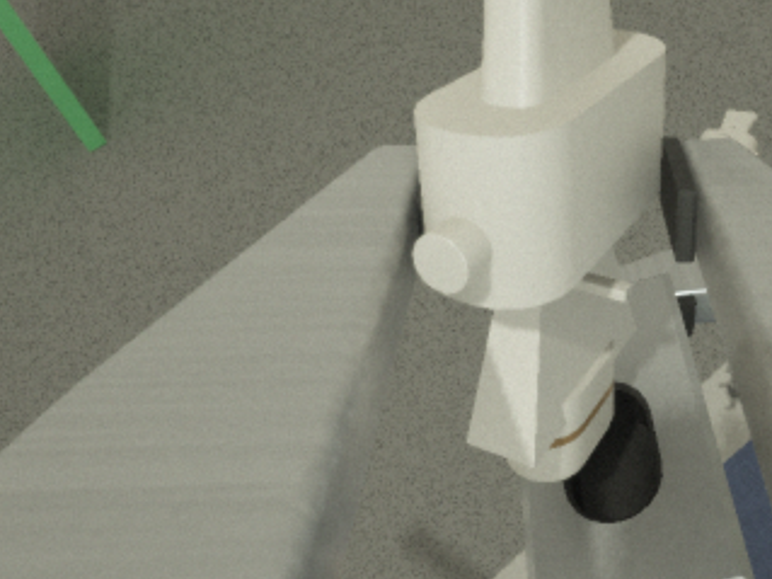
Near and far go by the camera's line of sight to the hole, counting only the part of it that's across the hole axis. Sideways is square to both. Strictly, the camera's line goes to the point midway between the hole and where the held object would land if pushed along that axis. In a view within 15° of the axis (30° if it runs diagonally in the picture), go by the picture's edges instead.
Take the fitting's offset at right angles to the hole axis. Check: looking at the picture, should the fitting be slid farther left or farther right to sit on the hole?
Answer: Farther right

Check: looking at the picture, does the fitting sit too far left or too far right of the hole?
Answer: Too far left

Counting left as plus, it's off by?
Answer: 4.9 mm

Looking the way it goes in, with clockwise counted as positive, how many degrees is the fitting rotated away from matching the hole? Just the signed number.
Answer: +31.6

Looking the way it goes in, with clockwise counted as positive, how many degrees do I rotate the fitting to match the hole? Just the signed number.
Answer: -31.6

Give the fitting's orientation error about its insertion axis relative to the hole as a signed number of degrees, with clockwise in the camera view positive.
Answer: 31.6°

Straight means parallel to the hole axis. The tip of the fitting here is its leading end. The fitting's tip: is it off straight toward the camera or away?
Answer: Toward, by 11.5°.

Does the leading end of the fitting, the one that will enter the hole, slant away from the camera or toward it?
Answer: toward

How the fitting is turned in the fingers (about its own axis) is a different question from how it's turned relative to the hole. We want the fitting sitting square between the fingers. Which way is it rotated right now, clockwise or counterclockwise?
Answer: Right now it's rotated clockwise, by 28.5°.

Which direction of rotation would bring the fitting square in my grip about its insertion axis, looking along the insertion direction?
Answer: Counterclockwise

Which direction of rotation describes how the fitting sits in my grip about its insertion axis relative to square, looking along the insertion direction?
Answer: Clockwise

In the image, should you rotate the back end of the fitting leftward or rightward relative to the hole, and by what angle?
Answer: Leftward, 18.2°

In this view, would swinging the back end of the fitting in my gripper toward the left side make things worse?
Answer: No

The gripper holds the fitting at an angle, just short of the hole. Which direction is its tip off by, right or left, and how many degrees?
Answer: Left, 18.2 degrees
